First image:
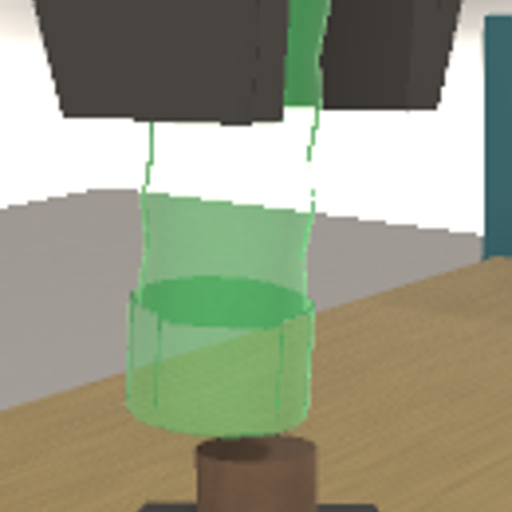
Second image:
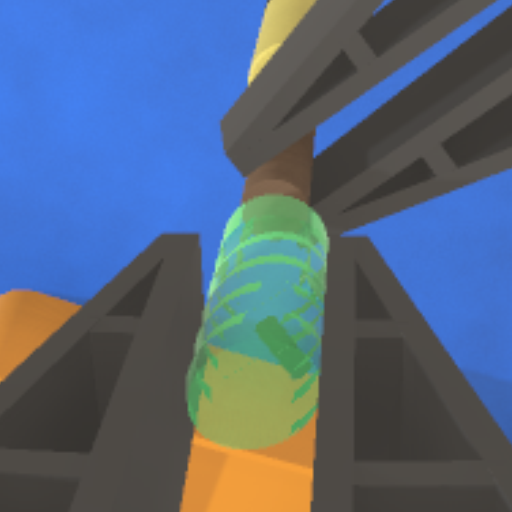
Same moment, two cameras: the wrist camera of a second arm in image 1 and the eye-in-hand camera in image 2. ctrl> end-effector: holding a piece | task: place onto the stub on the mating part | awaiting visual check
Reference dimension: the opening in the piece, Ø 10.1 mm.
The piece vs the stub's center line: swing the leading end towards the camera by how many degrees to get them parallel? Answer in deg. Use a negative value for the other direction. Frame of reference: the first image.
+5
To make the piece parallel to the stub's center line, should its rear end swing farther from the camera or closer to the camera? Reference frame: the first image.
Farther
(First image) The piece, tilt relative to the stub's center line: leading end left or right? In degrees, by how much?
Left, 4 degrees
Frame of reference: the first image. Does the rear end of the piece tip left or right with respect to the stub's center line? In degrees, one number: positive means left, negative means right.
-4
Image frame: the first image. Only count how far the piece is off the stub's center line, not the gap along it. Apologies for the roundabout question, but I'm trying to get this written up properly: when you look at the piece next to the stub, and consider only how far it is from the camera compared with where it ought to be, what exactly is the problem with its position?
It's too far from the camera
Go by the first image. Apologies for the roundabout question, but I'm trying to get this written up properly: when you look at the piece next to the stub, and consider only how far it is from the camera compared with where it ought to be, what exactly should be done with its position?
Move it closer to the camera
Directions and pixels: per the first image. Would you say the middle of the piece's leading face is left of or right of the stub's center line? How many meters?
Left, 0.0031 m
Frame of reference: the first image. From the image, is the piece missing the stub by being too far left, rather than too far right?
Yes
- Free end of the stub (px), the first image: [256, 447]
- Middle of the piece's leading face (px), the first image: [216, 410]
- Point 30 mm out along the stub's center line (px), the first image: [251, 70]
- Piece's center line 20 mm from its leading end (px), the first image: [230, 166]
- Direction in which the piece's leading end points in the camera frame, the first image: [-0.08, 0.97, 0.24]
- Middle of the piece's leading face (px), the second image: [275, 242]
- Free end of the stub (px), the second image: [274, 210]
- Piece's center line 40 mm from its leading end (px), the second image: [257, 374]
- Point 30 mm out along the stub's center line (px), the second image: [257, 319]
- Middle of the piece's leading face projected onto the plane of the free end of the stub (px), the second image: [276, 234]
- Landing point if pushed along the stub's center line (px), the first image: [216, 441]
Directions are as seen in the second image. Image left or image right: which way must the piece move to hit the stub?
Image left
